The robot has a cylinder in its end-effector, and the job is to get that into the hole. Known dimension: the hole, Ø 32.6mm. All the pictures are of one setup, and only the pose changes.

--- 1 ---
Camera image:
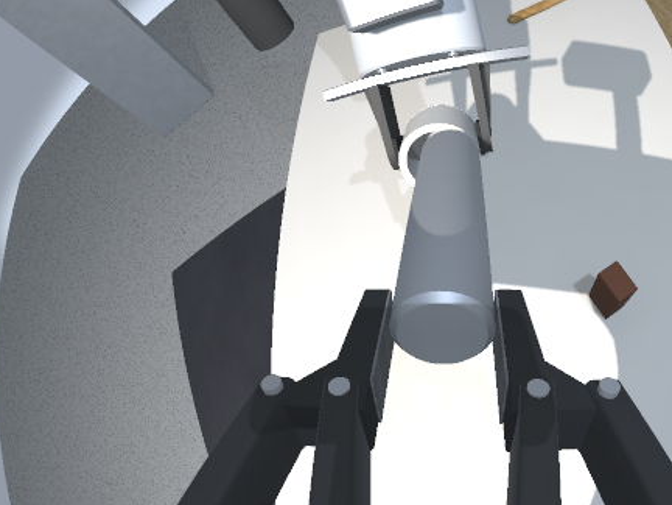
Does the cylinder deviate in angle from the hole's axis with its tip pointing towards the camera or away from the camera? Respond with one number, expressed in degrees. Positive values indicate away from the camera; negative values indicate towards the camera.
+2
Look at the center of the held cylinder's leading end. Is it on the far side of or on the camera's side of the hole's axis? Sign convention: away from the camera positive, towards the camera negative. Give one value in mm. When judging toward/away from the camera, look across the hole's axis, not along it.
-4.4
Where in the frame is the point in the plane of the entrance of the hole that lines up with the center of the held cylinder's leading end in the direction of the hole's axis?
(450, 153)

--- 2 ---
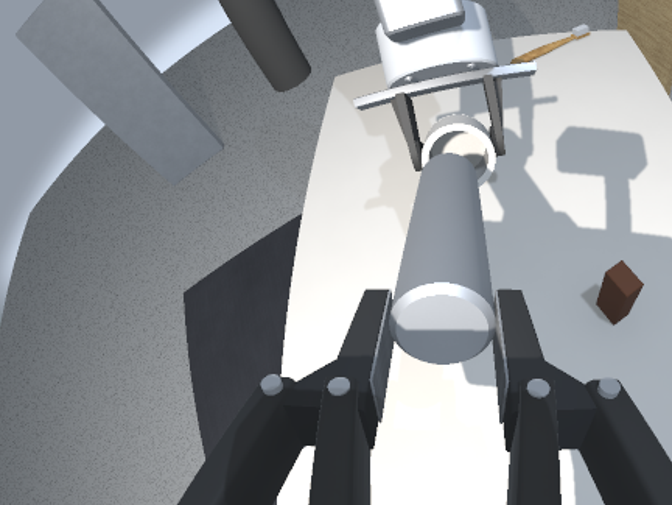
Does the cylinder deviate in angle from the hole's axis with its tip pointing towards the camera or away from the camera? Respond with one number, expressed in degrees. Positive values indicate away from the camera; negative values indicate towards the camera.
0
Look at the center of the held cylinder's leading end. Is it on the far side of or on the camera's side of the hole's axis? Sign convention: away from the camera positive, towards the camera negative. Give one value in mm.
+3.1
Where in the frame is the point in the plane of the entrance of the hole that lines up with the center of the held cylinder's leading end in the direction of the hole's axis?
(449, 164)

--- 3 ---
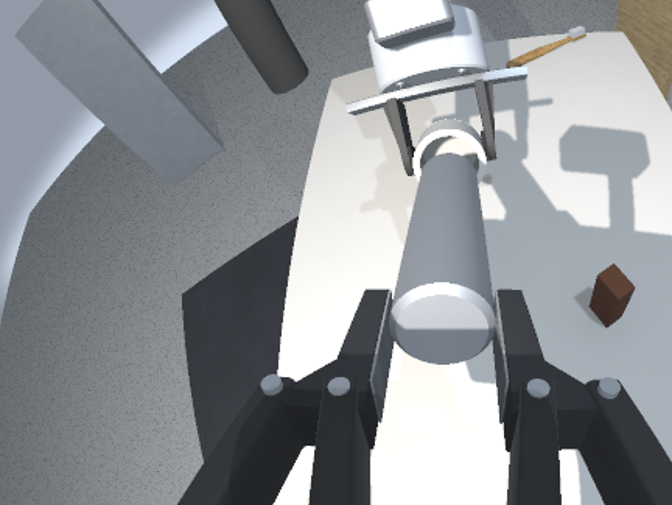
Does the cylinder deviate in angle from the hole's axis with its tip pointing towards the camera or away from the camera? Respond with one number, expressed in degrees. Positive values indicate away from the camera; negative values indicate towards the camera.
0
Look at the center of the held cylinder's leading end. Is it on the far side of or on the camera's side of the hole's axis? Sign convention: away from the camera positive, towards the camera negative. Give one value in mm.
0.0
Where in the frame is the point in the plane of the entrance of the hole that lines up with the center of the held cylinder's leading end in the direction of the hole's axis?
(449, 164)

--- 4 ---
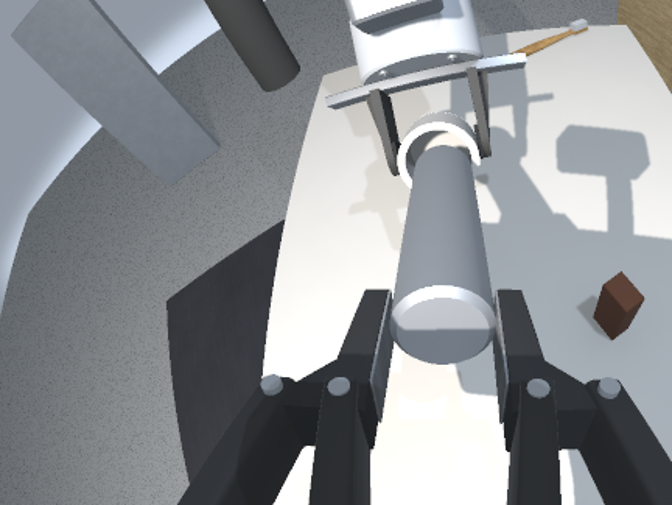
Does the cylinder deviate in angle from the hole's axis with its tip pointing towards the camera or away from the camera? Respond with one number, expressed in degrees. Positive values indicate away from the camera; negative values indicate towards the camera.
-2
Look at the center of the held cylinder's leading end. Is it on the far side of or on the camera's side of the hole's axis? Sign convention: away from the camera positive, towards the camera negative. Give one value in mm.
+4.0
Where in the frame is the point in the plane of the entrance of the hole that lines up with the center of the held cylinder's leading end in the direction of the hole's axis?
(443, 170)

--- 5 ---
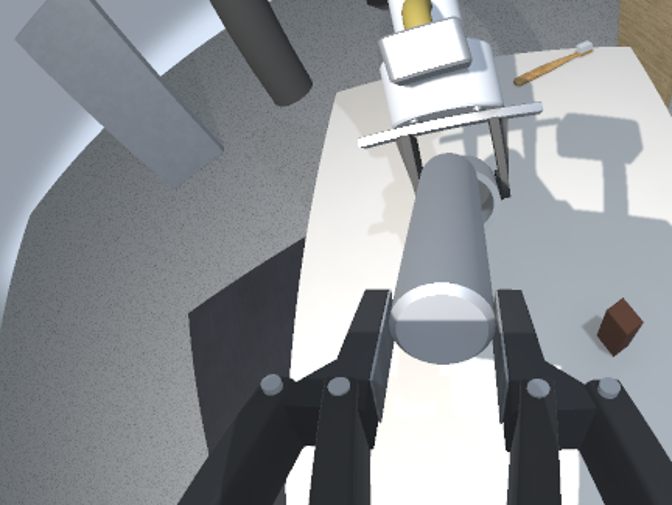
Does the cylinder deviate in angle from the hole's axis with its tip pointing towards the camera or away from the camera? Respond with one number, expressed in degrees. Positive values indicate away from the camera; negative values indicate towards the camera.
0
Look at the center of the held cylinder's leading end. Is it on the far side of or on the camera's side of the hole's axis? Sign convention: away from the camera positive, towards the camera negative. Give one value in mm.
-19.8
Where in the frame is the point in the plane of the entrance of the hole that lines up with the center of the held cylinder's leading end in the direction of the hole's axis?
(449, 170)

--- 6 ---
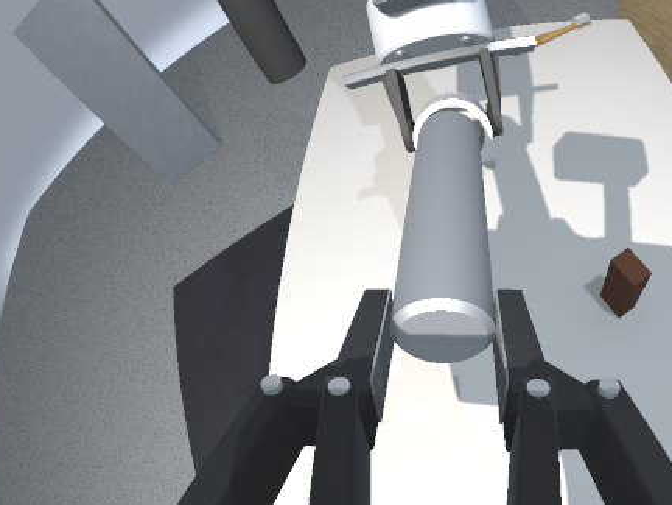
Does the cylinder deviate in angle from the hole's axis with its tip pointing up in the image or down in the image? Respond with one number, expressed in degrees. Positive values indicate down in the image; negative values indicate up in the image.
-13
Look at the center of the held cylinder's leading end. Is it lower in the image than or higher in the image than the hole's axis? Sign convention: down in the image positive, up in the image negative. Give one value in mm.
-4.6
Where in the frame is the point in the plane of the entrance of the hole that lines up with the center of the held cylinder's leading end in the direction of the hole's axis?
(449, 128)

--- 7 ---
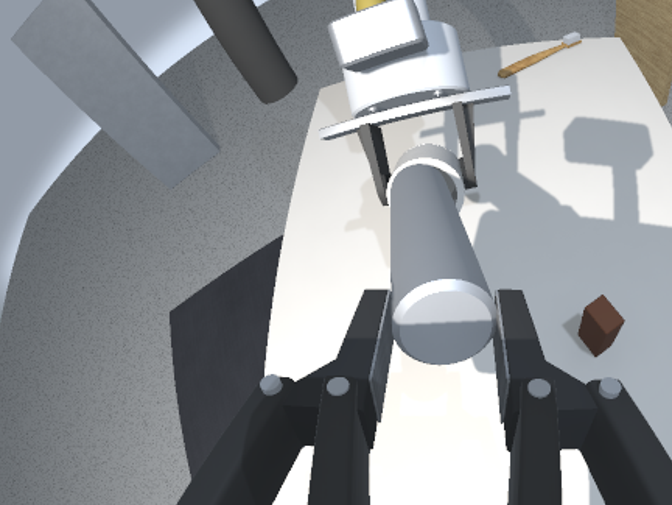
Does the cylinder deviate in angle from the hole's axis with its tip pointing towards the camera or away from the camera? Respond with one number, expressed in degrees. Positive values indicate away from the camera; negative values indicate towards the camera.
+5
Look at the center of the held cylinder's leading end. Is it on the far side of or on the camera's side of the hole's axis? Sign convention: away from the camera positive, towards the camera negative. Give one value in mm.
-3.9
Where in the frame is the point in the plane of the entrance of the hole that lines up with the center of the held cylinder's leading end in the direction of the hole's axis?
(419, 186)

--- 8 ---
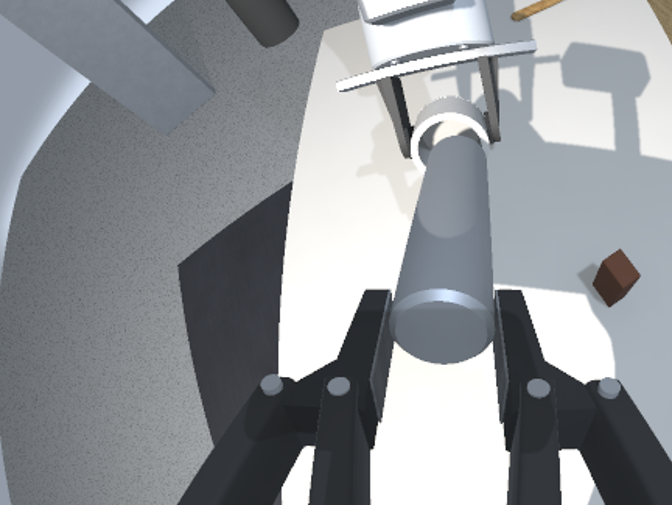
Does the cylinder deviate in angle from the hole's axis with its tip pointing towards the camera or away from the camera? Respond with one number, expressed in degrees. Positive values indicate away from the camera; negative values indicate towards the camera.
+4
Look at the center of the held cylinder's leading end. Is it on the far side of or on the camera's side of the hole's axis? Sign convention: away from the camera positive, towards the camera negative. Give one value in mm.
+0.8
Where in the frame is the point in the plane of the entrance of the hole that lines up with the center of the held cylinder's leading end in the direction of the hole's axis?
(457, 150)
